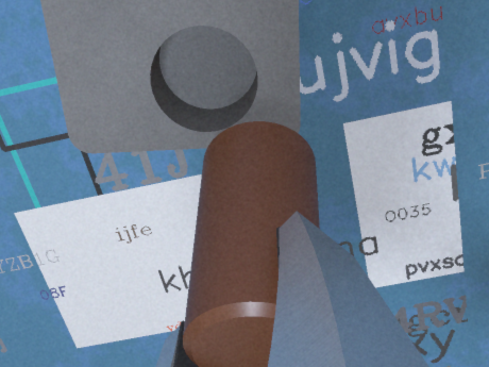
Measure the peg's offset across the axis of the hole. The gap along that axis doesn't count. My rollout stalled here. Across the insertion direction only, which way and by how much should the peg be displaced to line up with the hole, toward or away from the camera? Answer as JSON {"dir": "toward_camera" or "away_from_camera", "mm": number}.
{"dir": "toward_camera", "mm": 14.8}

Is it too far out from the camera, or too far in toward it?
Too far out from the camera, 14.8 mm.

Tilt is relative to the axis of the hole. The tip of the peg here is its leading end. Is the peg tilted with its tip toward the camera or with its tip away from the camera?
It's tilted 17° with its tip toward the camera.

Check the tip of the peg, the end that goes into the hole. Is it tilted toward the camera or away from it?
Toward the camera

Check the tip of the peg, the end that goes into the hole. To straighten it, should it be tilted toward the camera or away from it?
Away from it

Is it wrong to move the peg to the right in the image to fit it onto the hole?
Yes

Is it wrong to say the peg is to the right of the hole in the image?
No

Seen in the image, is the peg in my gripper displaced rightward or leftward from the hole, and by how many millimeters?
Rightward, 17.5 mm
